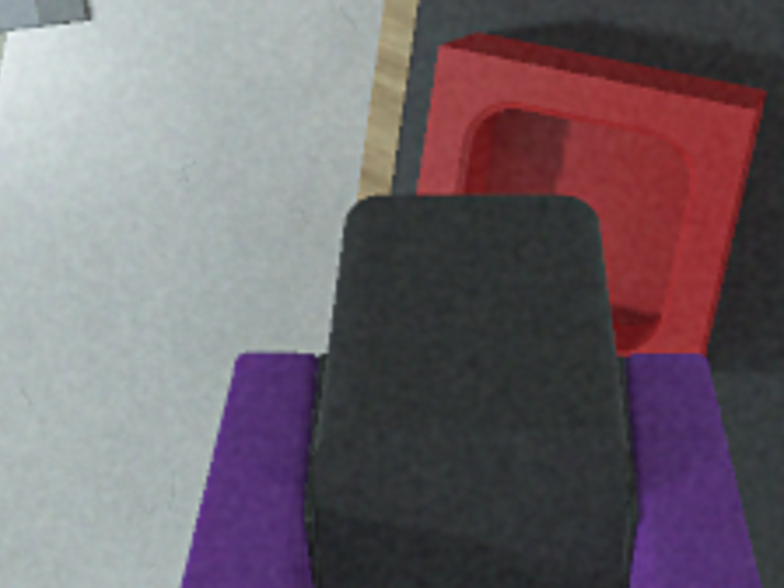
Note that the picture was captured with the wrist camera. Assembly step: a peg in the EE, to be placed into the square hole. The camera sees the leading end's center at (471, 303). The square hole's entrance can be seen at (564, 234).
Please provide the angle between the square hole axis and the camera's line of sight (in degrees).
16.4

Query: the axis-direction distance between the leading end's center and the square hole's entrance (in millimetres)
43

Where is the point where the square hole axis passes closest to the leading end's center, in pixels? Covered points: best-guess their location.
(481, 326)

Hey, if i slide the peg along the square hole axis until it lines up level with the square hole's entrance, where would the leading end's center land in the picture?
(557, 215)

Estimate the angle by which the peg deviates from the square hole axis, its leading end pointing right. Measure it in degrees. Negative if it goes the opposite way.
-13.4

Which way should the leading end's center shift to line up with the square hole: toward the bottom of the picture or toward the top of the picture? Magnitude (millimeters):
2 mm down

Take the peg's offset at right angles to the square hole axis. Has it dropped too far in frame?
No

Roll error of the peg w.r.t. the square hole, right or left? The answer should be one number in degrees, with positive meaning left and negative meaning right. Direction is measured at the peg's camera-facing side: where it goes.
7.0

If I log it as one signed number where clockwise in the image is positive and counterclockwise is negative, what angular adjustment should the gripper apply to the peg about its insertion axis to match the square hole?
7.0°

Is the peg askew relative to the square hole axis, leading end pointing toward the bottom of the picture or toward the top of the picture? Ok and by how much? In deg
19.0° up

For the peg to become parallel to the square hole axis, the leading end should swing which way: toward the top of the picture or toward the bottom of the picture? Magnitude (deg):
19.0° down

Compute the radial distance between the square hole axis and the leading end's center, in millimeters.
3

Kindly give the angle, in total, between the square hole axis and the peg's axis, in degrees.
23.6
